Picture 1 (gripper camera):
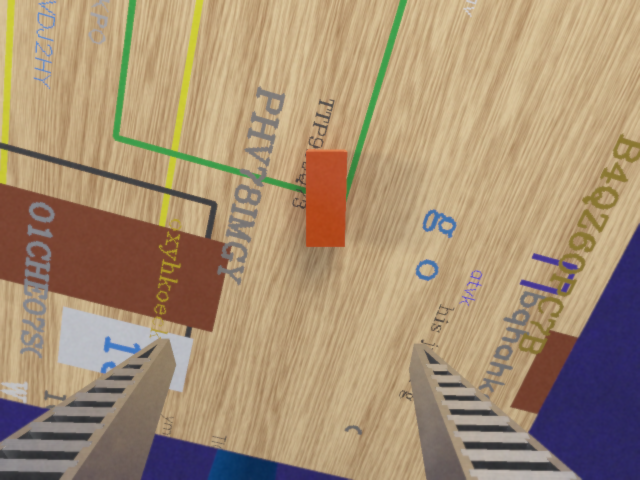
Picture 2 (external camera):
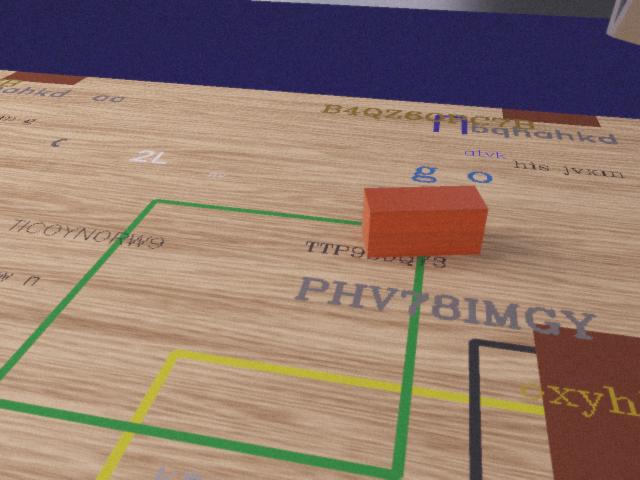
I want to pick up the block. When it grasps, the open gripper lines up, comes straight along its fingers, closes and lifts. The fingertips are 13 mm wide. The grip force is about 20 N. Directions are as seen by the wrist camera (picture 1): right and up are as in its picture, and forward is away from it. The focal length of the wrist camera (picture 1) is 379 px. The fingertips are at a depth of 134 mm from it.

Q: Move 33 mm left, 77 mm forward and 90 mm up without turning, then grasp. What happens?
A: A finger hits the block on the way in.

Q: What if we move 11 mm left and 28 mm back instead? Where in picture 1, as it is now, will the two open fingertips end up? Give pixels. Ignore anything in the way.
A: (95, 381) and (396, 387)

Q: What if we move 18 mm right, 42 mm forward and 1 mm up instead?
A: (246, 323) and (428, 327)
